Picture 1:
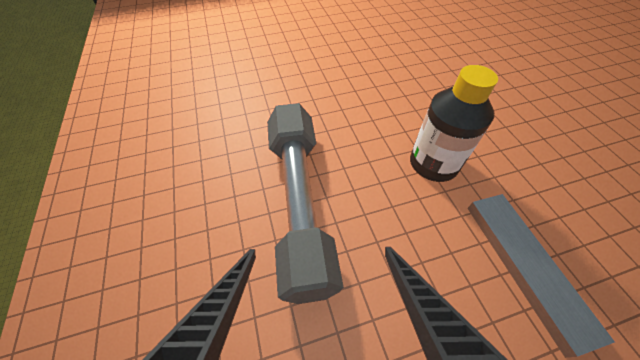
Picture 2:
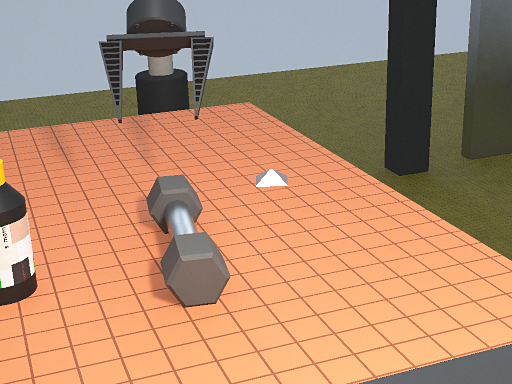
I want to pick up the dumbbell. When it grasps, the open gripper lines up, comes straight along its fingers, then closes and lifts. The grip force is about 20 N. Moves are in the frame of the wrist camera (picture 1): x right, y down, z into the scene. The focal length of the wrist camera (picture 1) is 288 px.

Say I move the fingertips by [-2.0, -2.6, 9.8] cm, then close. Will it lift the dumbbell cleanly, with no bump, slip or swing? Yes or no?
No
